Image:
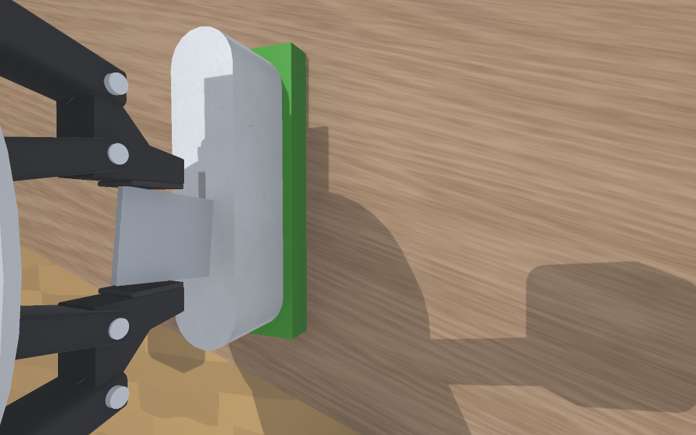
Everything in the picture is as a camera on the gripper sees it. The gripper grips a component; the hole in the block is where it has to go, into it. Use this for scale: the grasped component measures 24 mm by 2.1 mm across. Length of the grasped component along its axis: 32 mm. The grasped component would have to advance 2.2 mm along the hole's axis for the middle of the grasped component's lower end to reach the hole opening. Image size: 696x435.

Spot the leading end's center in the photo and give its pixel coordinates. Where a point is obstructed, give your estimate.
[209, 238]
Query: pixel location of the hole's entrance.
[201, 210]
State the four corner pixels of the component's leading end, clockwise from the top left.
[208, 200], [213, 200], [209, 276], [204, 276]
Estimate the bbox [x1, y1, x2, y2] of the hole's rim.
[197, 172, 205, 248]
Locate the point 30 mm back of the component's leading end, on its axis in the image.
[124, 235]
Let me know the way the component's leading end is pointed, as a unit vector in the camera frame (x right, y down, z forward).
[0.35, 0.07, 0.93]
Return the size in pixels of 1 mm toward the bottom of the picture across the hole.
3.1
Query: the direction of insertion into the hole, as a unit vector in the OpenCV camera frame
[0.36, -0.03, 0.93]
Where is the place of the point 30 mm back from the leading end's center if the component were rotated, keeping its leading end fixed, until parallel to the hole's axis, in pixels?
[123, 248]
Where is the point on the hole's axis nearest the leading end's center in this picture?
[196, 210]
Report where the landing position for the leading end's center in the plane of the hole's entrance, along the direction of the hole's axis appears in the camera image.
[213, 237]
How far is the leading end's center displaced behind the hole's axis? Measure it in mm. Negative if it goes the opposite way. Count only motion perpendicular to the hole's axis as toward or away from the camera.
-4.3
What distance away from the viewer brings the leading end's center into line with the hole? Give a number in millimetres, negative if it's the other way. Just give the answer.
4.3
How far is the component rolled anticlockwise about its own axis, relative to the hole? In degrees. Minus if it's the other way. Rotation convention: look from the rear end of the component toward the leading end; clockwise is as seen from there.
0
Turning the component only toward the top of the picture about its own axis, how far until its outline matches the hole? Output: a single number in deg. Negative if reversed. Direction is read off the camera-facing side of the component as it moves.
0
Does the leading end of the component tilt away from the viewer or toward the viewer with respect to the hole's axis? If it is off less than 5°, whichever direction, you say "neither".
neither
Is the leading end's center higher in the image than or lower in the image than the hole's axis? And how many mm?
lower, 8.9 mm
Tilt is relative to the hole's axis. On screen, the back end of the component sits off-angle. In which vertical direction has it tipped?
Up
